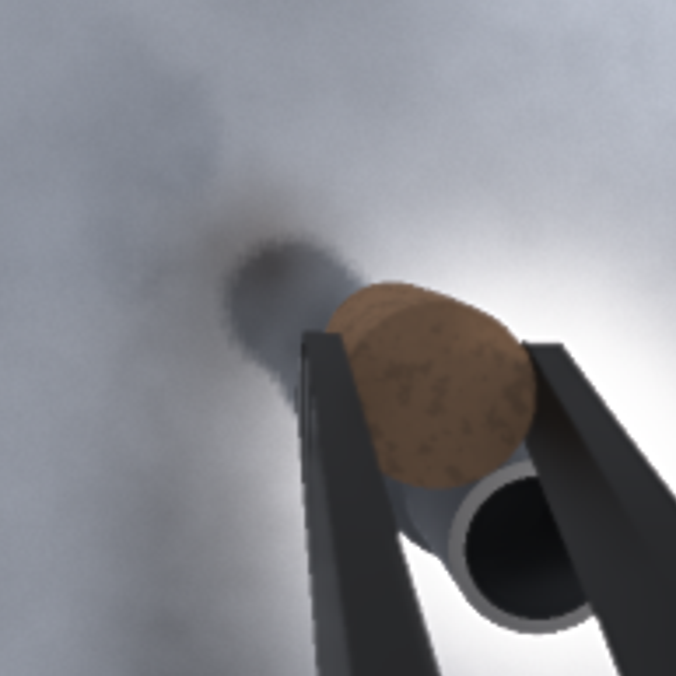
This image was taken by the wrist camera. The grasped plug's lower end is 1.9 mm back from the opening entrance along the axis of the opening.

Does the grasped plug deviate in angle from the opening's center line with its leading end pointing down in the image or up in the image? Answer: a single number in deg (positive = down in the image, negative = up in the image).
-1

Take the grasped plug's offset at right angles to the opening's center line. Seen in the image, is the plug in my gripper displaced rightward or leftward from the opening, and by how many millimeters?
Leftward, 23.5 mm

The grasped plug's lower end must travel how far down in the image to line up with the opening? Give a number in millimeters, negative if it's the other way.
31.0
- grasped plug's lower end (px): (391, 348)
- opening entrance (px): (539, 548)
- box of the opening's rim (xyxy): [464, 475, 614, 619]
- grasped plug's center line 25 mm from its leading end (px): (430, 387)
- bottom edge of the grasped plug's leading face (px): (389, 414)
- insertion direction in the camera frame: [0.03, -0.09, 1.00]
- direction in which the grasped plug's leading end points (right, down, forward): [0.03, -0.10, 0.99]
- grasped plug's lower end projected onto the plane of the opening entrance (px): (388, 346)
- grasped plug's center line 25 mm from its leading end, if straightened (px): (432, 385)
